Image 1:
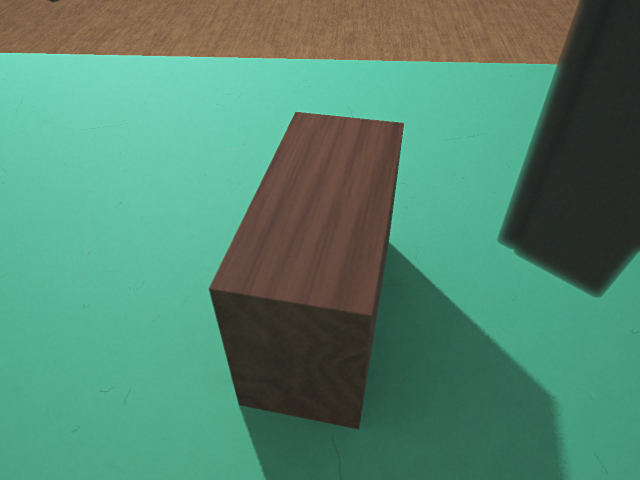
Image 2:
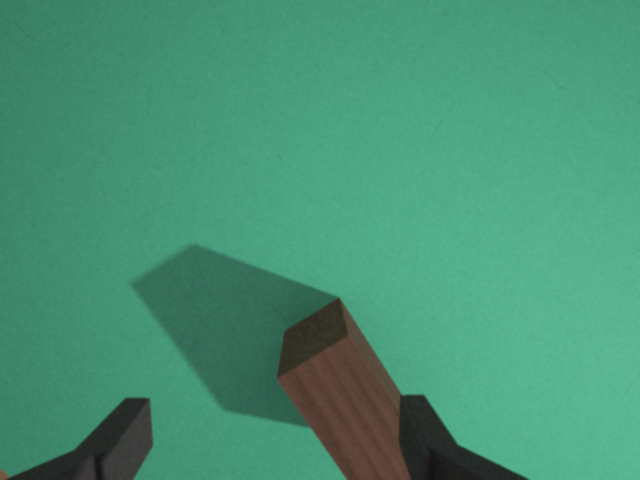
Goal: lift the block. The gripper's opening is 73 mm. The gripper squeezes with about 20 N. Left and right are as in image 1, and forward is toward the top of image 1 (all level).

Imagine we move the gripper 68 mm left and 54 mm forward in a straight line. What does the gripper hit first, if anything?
Nothing
